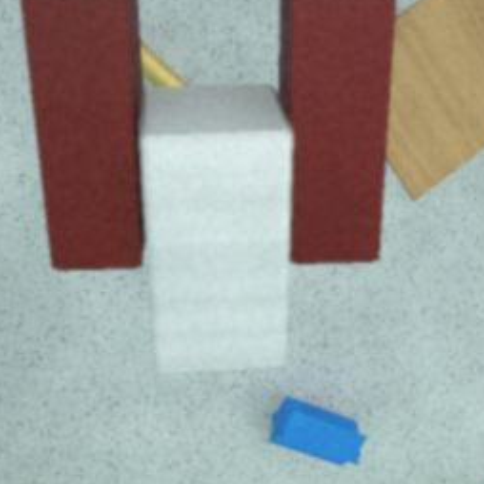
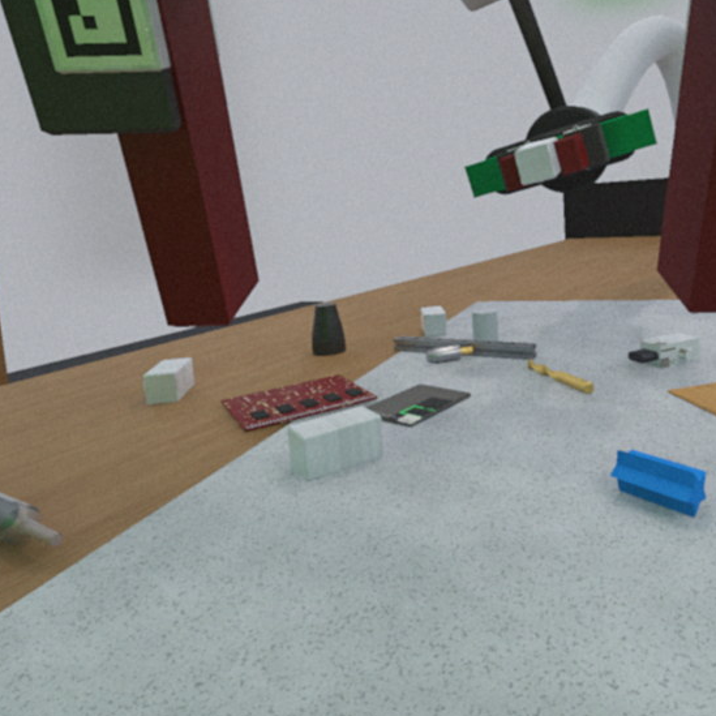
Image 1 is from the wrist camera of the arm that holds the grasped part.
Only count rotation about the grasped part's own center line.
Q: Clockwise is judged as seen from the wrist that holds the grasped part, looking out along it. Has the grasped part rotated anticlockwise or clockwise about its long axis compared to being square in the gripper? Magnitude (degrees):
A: 3° anticlockwise
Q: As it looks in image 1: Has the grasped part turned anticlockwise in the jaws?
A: yes
